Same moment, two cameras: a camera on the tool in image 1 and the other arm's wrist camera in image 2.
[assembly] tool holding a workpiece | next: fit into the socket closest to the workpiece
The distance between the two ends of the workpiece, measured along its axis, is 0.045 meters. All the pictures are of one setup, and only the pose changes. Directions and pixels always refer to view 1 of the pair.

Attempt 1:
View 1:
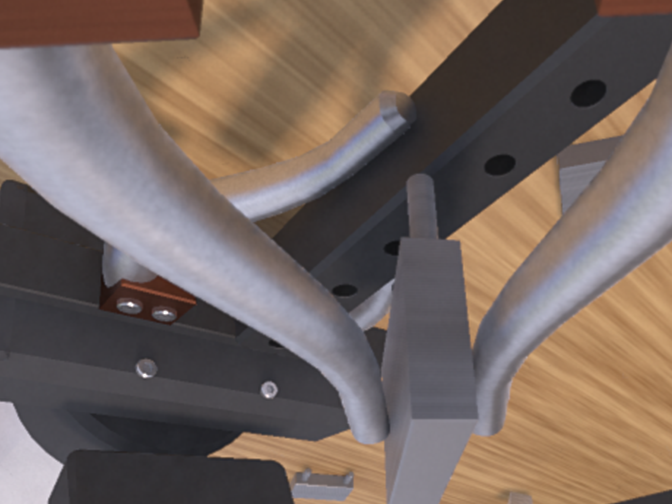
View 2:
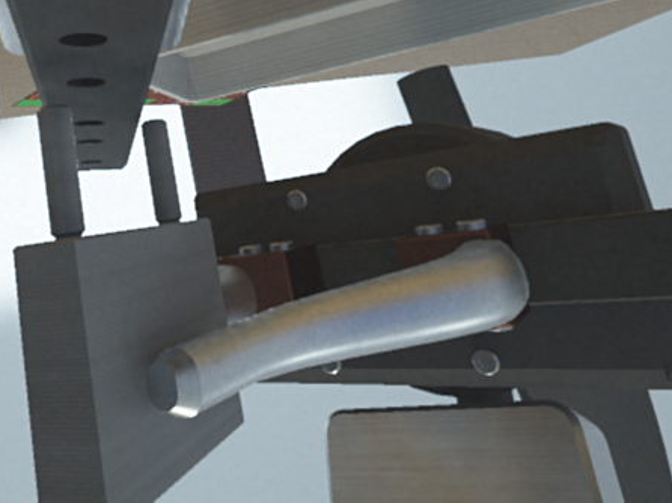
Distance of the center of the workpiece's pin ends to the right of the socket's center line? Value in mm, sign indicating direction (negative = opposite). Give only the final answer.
-6.7
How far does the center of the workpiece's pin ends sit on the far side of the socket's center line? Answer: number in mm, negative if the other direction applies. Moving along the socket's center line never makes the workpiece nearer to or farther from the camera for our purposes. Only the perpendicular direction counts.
2.5
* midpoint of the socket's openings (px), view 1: x=444, y=210

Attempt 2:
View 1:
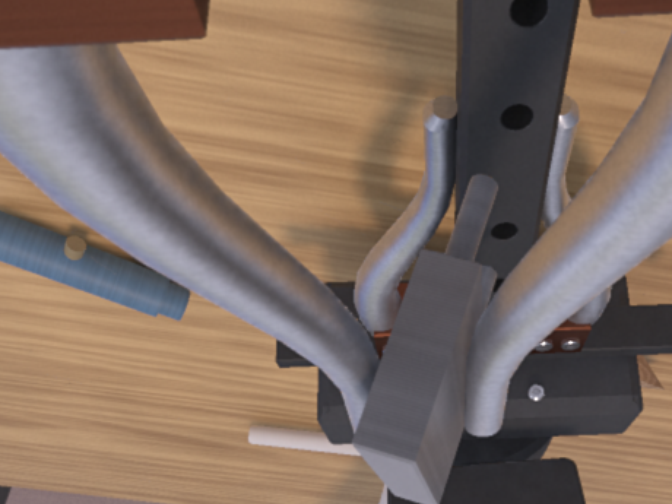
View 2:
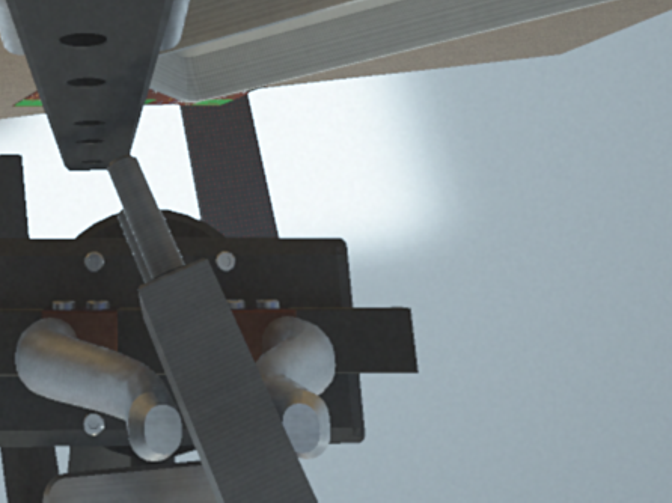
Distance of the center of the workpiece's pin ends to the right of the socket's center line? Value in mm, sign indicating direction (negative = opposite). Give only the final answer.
-4.8
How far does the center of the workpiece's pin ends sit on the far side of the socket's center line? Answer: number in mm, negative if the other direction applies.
-2.1
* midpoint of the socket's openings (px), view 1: x=510, y=180

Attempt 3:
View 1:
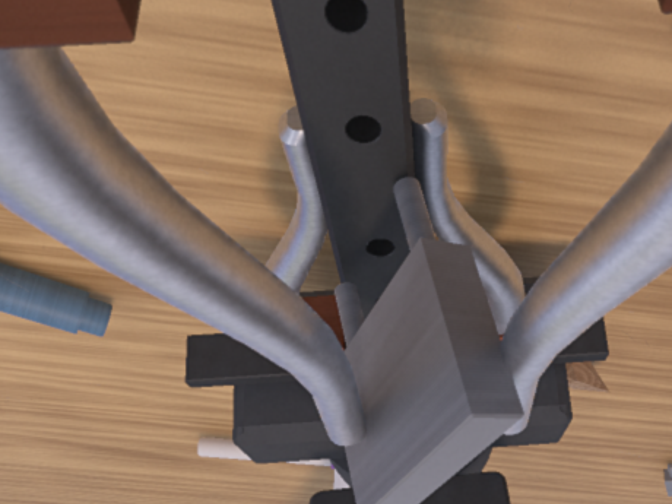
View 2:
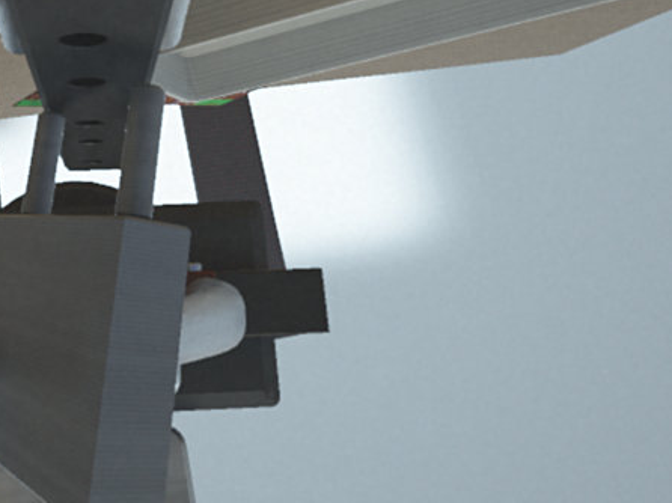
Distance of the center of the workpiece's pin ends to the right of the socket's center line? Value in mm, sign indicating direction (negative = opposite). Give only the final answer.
-0.3
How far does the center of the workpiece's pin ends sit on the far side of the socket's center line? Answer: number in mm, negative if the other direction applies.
9.3
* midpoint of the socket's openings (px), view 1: x=372, y=195

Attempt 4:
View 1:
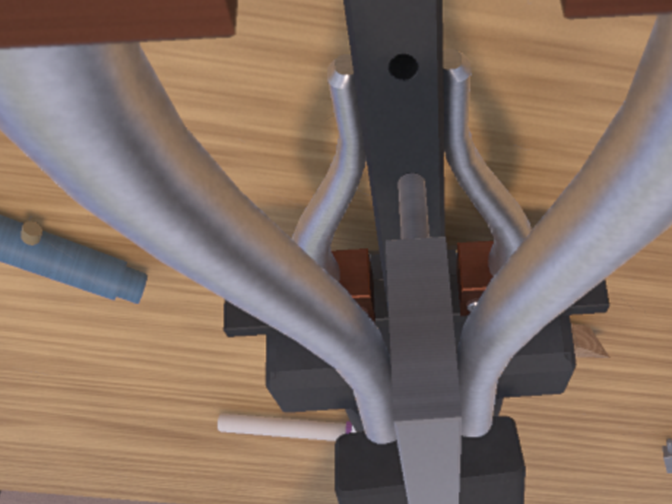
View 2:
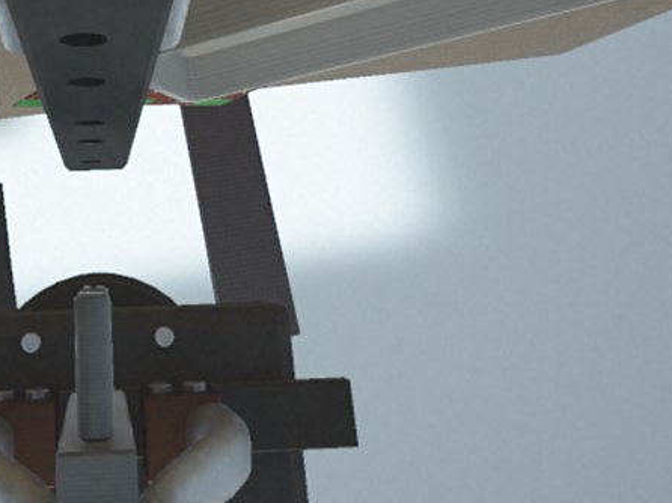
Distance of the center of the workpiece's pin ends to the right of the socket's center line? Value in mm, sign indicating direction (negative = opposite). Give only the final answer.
0.0
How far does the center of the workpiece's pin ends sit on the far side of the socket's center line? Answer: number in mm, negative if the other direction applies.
0.0
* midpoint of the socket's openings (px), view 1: x=407, y=130
